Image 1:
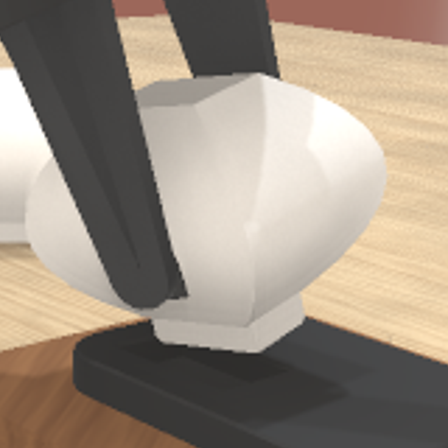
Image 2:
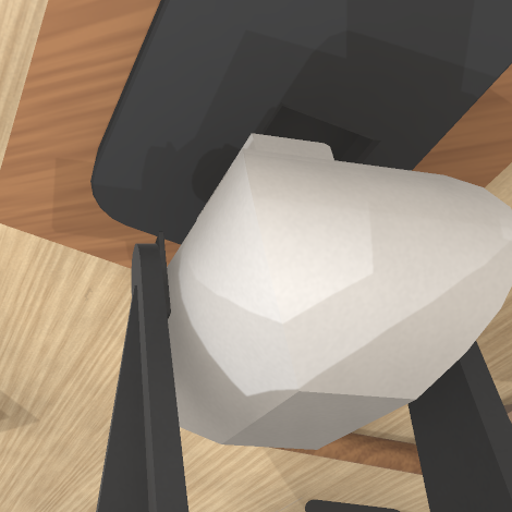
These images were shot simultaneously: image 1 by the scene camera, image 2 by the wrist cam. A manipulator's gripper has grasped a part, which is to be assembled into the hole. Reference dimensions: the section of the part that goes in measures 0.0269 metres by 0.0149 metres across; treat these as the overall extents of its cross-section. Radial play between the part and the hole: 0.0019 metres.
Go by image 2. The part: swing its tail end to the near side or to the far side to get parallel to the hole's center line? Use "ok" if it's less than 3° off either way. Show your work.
Tip at [255, 183]
30 mm back along its center line: [285, 319]
If it were straight, that would be at [262, 295]
The difference has a component of 30.8 px to the far side
At about 3.98 px/mm, that's 30.8 / 3.98 = 7.7 mm
Its tail end leans asin(7.7 / 30) = 15° that way, so its tip points to the near side
So: near side

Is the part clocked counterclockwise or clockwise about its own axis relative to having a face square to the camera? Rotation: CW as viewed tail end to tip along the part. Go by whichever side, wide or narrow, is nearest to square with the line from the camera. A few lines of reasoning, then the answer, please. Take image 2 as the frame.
Across its tip, its midline runs from [222, 179] to [288, 187]
Square to the camera, that would run from [219, 192] to [293, 174]
So it's rolled about 33° clockwise
So: clockwise

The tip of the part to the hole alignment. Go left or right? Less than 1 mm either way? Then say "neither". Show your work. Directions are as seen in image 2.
Tip at [255, 183], hole at [283, 186]
Gap along the axis ≈ 3.9 mm
Pushed straight in, it lands at [255, 171]
Its miss has a component of 26.8 px left
Scale that way ≈ 5.27 px/mm
Offset = 26.8 / 5.27 = 5.1 mm
So: right

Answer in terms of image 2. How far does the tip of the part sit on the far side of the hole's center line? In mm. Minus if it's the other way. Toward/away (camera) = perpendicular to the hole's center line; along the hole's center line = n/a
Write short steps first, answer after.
Image 2: tip at [255, 183], hole at [283, 186]
Image 1: tip at [230, 332], hole at [202, 356]
Let g be the gap along the axis, d the offset away from image 2's camera, and s the offset to the right in image 2
s ≈ -5.1 mm
In image 2 it looks -1.3 mm out along the axis: 0.61 g + 0.79 d + 0.02 s = -1.3
In image 1 it looks 5.0 mm out along the axis: 0.94 g + 0.07 d - 0.32 s = 5.0
Solving: g = 3.9 mm, d = -4.5 mm
So: -4.5

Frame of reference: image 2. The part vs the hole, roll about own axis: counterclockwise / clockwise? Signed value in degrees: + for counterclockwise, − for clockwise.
+5

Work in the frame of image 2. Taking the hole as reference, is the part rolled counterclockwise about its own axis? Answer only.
yes

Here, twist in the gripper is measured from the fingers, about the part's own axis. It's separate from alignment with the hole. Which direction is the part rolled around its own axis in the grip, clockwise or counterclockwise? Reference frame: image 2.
clockwise
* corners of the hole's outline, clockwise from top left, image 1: [116, 344], [183, 327], [291, 368], [222, 388]
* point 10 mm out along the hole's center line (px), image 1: [204, 307]
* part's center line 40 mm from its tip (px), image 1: [184, 136]
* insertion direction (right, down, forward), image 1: [-0.03, 0.91, 0.42]
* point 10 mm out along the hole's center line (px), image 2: [286, 217]
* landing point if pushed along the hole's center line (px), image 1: [229, 350]

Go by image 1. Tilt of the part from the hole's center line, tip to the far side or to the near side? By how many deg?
far side, 3°

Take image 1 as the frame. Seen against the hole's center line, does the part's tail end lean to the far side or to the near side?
near side

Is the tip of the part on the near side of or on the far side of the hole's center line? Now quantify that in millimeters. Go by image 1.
far side, 4.2 mm
